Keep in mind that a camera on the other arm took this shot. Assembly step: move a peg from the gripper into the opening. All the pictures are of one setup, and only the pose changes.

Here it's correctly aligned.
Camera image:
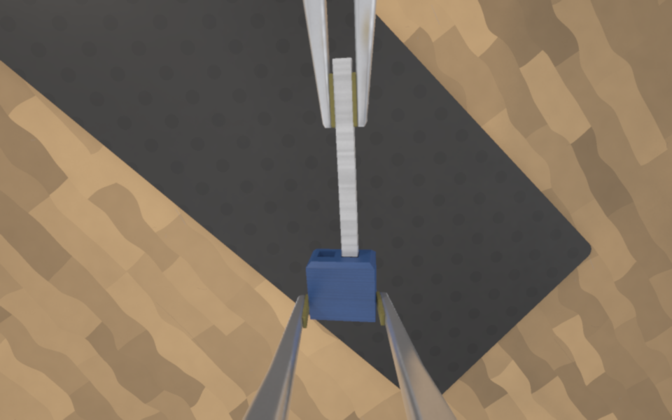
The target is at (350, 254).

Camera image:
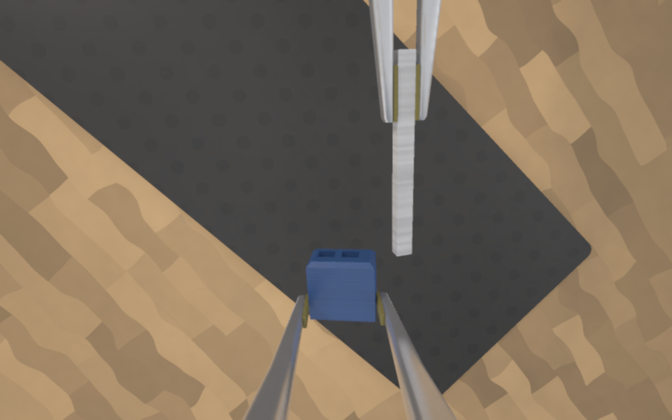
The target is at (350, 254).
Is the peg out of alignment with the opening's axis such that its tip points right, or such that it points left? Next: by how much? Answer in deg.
0 deg
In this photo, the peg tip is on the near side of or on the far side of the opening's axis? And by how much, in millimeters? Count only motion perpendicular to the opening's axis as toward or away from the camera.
2.1 mm to the near side
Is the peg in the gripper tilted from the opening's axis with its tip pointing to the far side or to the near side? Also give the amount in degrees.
0 deg
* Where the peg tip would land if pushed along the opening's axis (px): (401, 256)
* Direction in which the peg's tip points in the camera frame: [0.05, 0.94, 0.33]

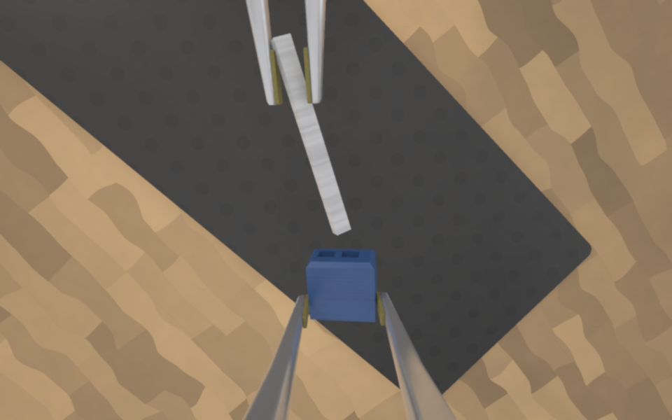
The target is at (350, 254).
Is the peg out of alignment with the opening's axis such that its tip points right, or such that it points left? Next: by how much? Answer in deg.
14 deg right
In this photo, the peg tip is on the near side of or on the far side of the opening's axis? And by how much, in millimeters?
0.1 mm to the far side
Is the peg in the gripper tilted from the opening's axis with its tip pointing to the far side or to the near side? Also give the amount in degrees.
2 deg to the near side
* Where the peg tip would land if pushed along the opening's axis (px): (343, 254)
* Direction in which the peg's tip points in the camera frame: [0.29, 0.91, 0.28]

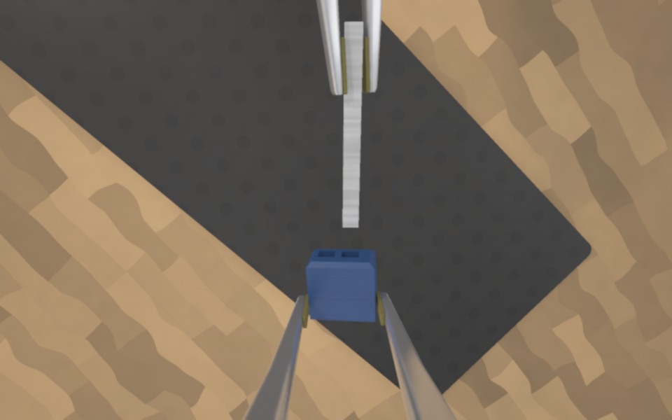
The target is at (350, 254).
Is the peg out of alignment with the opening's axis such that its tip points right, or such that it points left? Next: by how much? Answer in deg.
3 deg left
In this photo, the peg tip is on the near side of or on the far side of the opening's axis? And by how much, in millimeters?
3.9 mm to the far side
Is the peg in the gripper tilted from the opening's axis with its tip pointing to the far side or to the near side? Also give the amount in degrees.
1 deg to the far side
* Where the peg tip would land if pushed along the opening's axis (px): (351, 250)
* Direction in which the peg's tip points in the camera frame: [0.00, 0.94, 0.34]

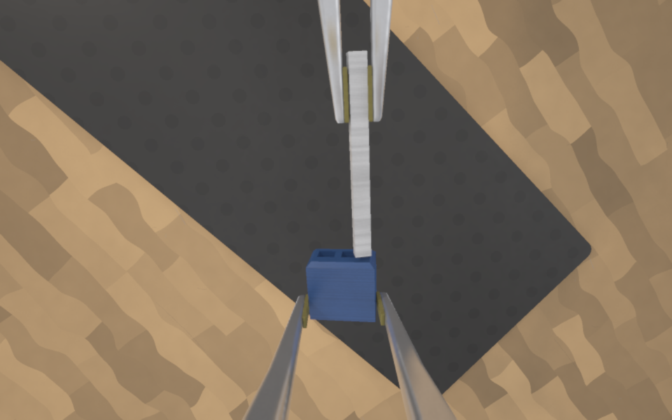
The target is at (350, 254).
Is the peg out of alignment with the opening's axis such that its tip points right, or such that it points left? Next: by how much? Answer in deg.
0 deg
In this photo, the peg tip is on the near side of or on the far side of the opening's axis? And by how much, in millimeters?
4.7 mm to the near side
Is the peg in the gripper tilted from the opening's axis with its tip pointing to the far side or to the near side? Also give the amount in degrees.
2 deg to the near side
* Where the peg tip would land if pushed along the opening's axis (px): (362, 258)
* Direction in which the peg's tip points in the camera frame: [0.05, 0.95, 0.31]

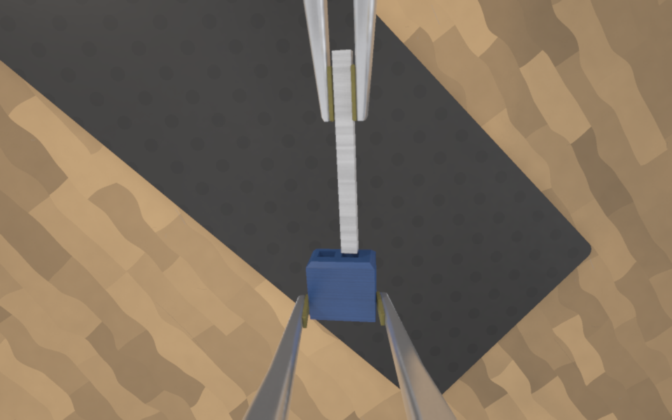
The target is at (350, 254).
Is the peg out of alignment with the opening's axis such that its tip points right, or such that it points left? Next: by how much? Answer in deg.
0 deg
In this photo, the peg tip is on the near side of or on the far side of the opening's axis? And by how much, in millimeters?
2.0 mm to the near side
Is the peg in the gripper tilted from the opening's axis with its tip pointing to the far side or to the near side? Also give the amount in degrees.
0 deg
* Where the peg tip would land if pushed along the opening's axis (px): (350, 256)
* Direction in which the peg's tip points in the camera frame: [0.05, 0.94, 0.33]

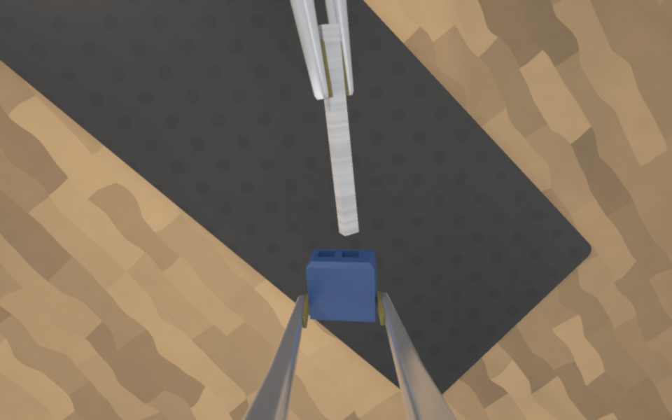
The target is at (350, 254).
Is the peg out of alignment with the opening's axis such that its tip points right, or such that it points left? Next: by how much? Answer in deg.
3 deg right
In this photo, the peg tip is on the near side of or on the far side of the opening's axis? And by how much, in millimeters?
2.0 mm to the near side
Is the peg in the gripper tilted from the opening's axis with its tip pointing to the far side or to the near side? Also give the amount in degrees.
0 deg
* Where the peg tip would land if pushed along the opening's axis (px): (350, 256)
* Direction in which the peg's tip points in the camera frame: [0.11, 0.94, 0.33]
